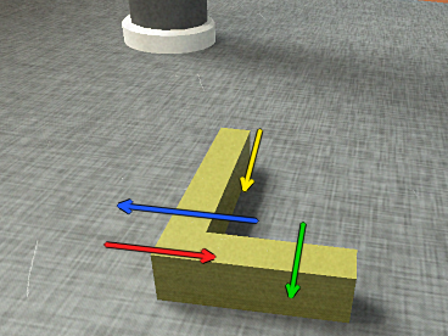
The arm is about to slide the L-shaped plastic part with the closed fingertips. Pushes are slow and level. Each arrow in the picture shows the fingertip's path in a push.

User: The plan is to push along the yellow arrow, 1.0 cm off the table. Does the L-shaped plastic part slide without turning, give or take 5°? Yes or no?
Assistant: Yes
